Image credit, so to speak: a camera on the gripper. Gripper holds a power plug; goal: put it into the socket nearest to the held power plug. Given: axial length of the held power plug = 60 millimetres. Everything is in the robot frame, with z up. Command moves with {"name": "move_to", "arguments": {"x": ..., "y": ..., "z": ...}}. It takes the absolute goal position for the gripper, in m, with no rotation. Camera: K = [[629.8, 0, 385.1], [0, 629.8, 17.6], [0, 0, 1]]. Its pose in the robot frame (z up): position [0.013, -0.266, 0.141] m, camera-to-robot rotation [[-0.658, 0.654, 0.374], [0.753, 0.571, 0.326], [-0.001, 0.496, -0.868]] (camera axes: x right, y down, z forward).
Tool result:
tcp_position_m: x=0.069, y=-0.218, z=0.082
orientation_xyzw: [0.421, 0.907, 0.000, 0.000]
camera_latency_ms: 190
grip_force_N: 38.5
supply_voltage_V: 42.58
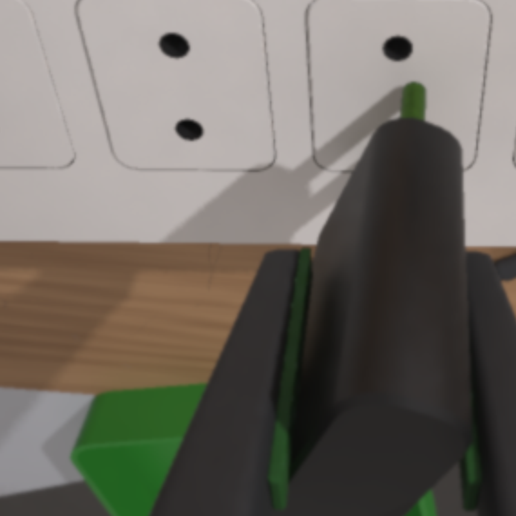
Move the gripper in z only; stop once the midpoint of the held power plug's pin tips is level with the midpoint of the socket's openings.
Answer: {"name": "move_to", "arguments": {"x": 0.069, "y": -0.218, "z": 0.081}}

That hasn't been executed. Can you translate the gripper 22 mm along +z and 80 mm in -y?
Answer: {"name": "move_to", "arguments": {"x": 0.069, "y": -0.298, "z": 0.104}}
